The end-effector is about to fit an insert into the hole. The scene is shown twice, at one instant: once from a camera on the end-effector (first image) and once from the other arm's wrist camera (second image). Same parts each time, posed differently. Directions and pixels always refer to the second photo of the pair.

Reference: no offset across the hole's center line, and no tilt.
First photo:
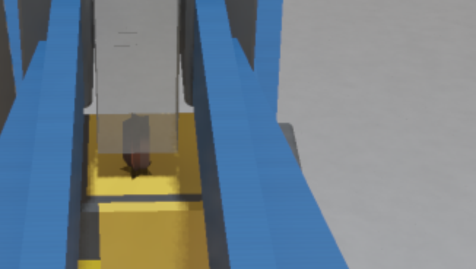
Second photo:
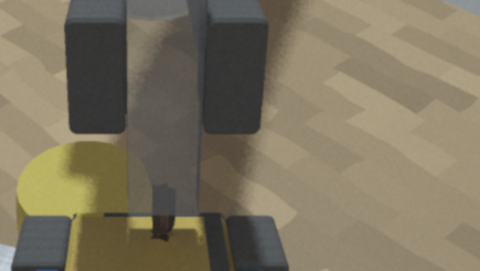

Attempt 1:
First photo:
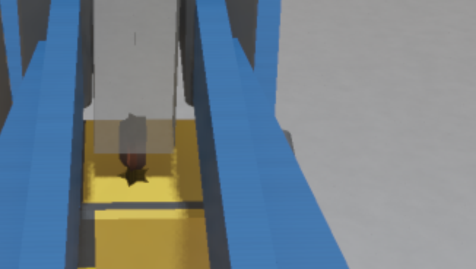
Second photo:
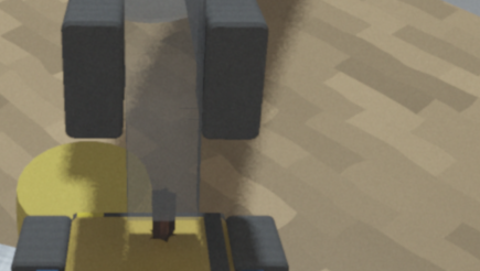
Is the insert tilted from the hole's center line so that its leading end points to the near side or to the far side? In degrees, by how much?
0°
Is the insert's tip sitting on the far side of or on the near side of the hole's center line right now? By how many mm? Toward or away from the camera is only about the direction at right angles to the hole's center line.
near side, 1.5 mm
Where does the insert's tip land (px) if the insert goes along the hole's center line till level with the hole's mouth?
(162, 239)
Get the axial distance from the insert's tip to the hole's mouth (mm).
0.5 mm

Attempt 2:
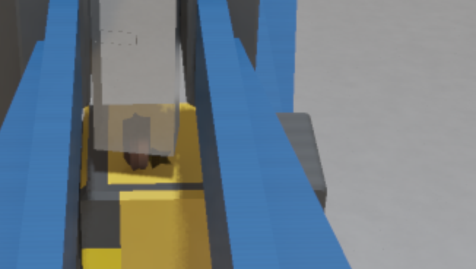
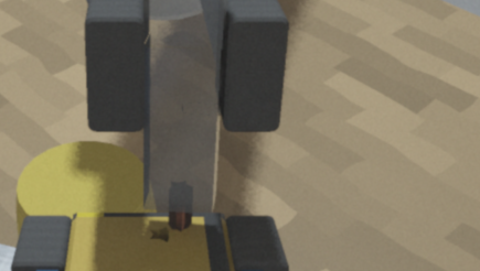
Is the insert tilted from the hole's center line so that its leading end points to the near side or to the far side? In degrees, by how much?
0°
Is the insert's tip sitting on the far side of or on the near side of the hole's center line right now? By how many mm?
far side, 2.0 mm
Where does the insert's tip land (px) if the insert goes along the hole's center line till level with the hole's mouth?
(179, 228)
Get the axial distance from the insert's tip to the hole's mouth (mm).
0.2 mm

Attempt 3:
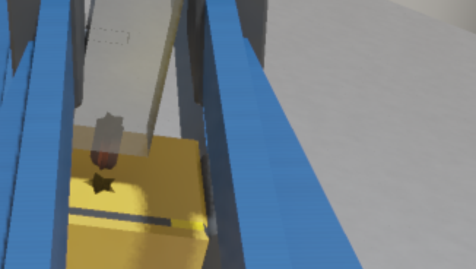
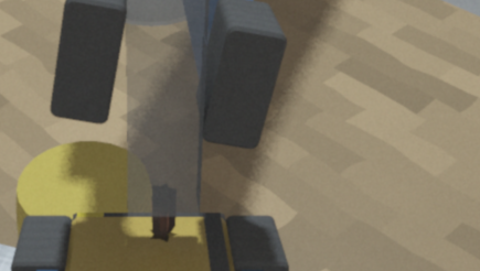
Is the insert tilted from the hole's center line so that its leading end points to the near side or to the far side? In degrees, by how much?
0°
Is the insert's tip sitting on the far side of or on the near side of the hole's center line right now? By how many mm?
near side, 2.1 mm
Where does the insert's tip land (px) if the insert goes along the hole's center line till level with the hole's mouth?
(162, 241)
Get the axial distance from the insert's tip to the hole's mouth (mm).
1.7 mm

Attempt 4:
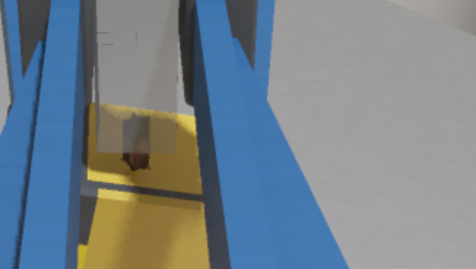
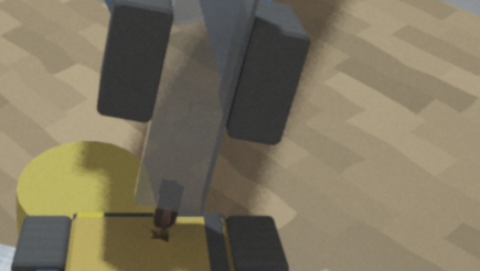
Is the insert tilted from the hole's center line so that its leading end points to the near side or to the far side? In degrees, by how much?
near side, 1°
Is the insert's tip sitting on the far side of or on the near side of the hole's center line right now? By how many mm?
far side, 1.7 mm
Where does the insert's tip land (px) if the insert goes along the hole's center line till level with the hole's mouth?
(162, 228)
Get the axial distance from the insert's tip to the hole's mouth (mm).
0.6 mm

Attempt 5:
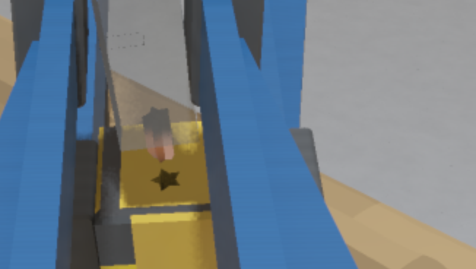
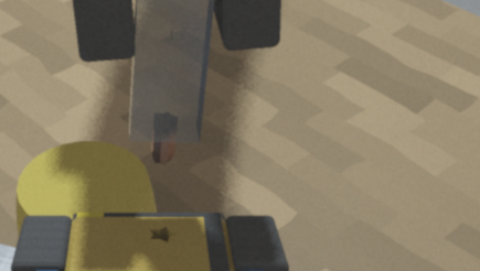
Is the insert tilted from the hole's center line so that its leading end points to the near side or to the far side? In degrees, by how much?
0°
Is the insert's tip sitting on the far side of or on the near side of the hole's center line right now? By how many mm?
far side, 5.9 mm
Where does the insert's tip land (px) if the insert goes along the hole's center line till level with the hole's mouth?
(160, 215)
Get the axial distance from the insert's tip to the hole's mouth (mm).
10.5 mm
